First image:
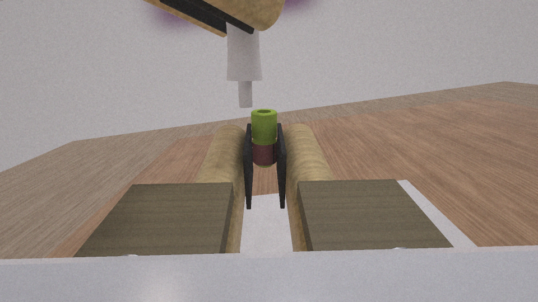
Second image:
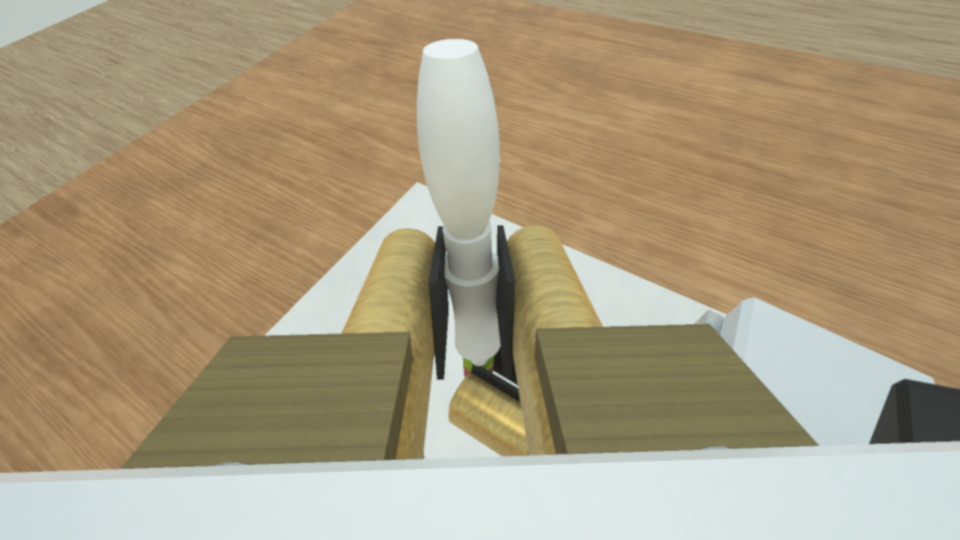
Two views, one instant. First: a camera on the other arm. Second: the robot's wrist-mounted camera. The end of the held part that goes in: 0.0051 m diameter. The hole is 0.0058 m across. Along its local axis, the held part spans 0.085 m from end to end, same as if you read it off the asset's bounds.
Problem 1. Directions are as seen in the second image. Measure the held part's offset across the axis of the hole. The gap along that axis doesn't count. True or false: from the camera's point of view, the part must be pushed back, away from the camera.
True

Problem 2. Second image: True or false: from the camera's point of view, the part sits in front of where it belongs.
True

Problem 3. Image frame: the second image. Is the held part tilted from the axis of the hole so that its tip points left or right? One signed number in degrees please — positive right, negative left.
3

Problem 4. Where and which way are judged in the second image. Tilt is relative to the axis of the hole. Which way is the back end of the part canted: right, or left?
It's canted left.

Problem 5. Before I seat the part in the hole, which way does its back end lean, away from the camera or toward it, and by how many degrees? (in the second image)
Away from the camera, by 2 degrees.

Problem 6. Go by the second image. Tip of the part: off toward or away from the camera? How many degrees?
Toward, 2°
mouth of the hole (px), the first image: [263, 111]
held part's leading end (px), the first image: [245, 106]
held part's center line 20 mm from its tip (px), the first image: [243, 49]
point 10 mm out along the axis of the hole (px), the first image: [263, 85]
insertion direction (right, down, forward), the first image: [0.01, 0.92, 0.40]
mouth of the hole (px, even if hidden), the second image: [478, 339]
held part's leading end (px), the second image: [479, 358]
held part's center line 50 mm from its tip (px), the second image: [467, 233]
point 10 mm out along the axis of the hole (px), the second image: [477, 322]
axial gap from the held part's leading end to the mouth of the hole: 3 mm
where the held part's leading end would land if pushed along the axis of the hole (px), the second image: [479, 363]
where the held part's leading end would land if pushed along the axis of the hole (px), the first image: [246, 114]
